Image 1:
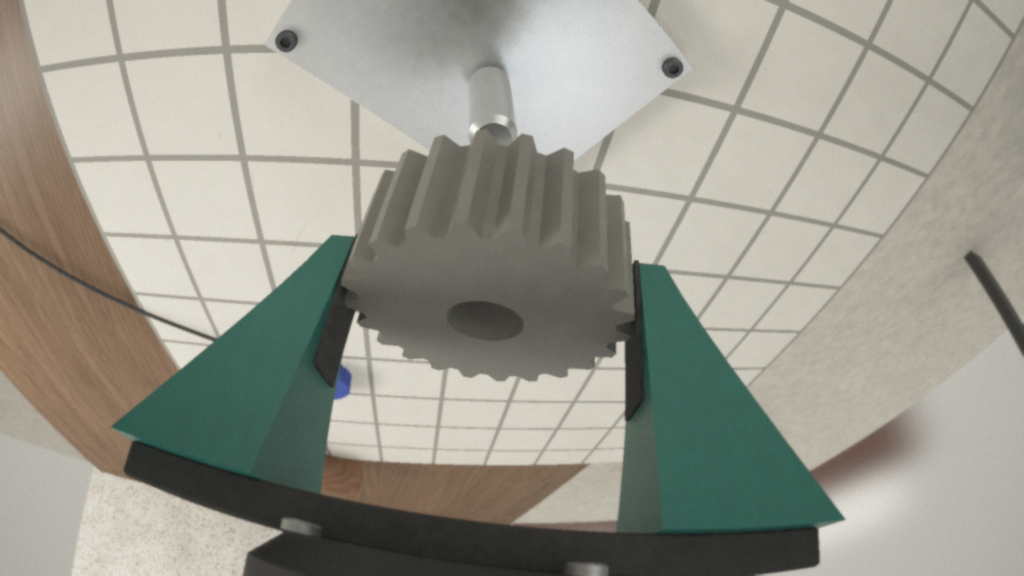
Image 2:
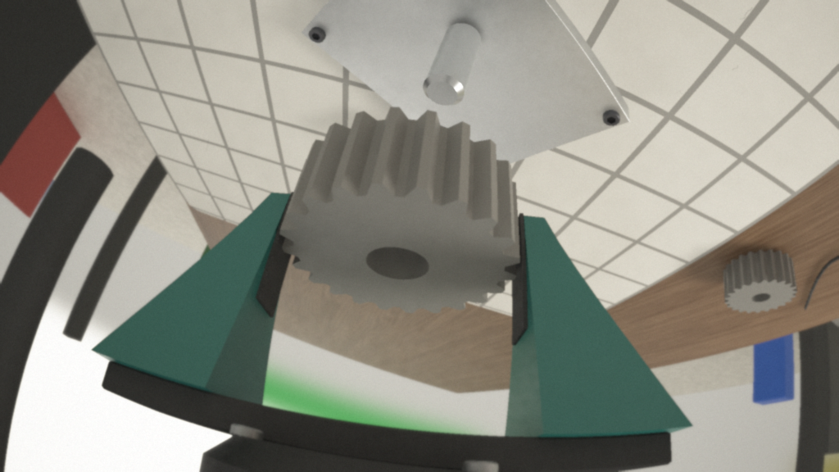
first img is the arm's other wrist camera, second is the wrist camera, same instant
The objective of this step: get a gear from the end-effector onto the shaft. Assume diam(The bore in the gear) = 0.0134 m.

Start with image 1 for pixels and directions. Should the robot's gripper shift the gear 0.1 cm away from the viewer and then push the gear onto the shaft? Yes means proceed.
No. Swing the gear's rear end 10° to the right and 6° toward the viewer, pivoting on its leading end. Then make that move, and guide it straight on.
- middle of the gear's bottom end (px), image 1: (498, 233)
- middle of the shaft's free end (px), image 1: (493, 138)
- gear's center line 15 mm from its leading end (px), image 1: (488, 298)
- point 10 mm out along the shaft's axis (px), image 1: (495, 161)
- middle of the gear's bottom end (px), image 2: (408, 191)
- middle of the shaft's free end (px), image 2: (442, 93)
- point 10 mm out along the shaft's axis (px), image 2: (433, 117)
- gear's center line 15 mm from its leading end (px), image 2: (400, 244)
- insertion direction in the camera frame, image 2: [0.27, -0.85, 0.45]
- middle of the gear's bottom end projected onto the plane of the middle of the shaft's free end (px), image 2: (443, 95)
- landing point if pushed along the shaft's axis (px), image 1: (491, 136)
